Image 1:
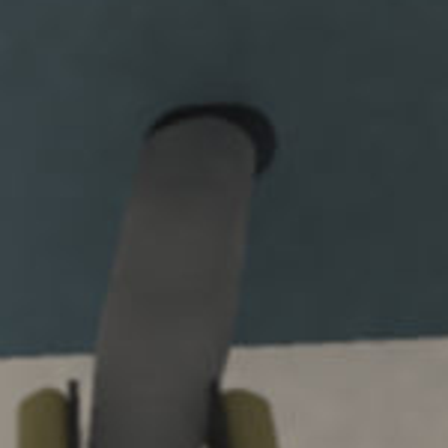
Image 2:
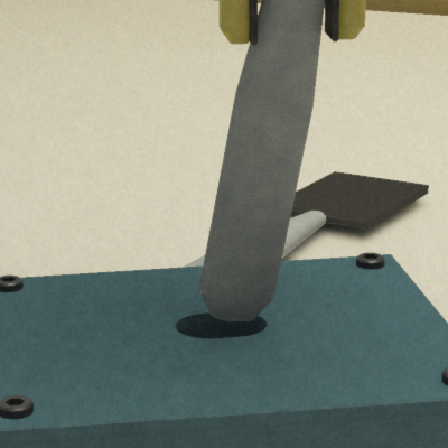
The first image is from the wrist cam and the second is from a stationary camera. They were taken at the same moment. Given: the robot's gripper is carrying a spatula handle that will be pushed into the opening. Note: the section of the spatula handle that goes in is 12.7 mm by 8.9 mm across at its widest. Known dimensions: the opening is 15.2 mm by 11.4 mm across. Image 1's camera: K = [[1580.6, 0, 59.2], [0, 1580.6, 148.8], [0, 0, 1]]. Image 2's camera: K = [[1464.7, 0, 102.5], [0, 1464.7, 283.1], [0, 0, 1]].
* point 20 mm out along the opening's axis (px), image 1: (230, 250)
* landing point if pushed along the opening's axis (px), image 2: (232, 330)
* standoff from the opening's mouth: 3 mm
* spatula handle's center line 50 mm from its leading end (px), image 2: (291, 11)
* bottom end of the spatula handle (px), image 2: (232, 315)
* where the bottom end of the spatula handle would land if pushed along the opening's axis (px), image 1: (198, 126)

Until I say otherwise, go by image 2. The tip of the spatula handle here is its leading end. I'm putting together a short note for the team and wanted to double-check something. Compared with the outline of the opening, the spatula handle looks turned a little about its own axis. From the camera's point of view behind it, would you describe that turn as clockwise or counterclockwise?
Counterclockwise

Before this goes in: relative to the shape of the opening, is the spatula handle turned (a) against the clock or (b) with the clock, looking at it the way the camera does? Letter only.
a

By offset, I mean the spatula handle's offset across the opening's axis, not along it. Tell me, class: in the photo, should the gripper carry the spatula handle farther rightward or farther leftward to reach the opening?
It should carry it farther leftward.
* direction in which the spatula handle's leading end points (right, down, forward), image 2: [-0.15, 0.93, 0.33]

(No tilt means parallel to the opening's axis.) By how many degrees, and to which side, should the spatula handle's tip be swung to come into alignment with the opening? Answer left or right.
10.9 degrees, right

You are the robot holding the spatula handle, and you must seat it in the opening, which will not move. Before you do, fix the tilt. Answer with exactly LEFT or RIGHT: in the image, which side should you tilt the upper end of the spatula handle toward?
LEFT
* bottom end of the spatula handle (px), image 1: (200, 139)
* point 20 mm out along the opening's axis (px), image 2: (219, 209)

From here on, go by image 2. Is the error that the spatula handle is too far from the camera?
No
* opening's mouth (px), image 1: (210, 146)
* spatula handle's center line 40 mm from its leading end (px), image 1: (158, 369)
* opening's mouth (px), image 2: (221, 324)
